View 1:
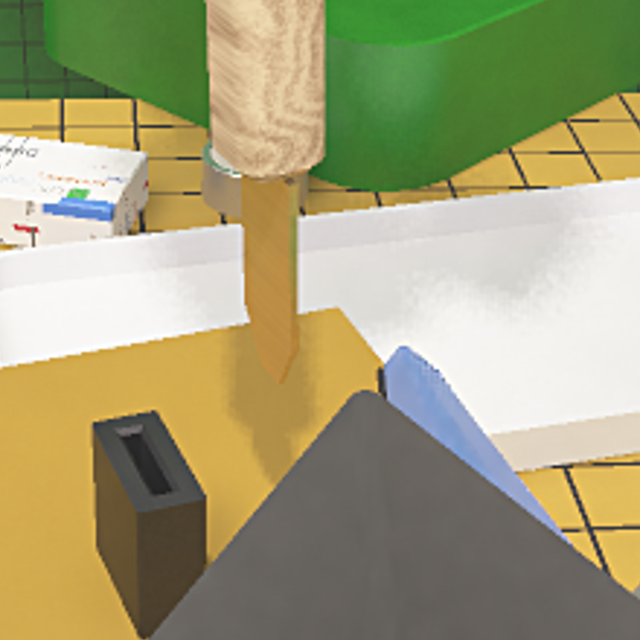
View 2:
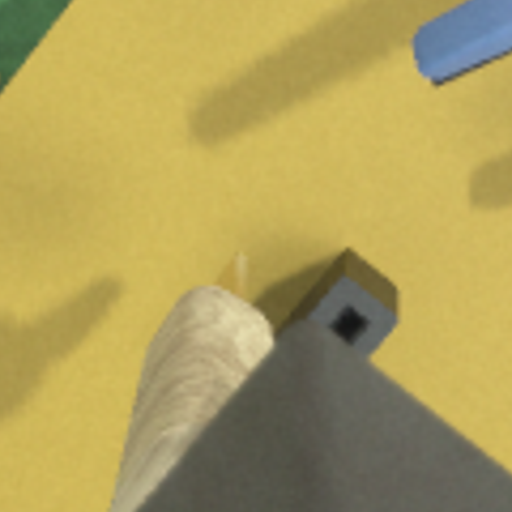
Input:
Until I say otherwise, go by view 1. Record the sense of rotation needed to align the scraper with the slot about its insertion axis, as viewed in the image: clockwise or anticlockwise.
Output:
clockwise

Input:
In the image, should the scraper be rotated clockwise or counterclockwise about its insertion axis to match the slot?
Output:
clockwise

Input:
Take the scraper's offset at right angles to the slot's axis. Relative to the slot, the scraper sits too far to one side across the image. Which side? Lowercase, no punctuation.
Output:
right

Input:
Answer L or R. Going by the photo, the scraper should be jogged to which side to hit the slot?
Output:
L

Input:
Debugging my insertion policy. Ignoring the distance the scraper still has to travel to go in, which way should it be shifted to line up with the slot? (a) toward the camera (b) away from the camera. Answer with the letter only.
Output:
a

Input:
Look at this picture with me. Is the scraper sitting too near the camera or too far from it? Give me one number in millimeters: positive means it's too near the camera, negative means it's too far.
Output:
-5 mm

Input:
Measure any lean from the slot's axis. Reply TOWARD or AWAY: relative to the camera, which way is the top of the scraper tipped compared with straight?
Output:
TOWARD

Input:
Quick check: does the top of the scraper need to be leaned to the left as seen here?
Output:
No.

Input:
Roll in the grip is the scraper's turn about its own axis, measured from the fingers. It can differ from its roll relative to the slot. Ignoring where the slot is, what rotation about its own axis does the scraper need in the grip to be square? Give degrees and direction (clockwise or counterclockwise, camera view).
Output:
6° clockwise

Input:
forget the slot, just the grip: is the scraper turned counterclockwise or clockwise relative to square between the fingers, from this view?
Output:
counterclockwise

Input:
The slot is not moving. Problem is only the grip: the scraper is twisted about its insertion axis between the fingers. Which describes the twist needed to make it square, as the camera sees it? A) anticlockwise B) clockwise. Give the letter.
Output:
B
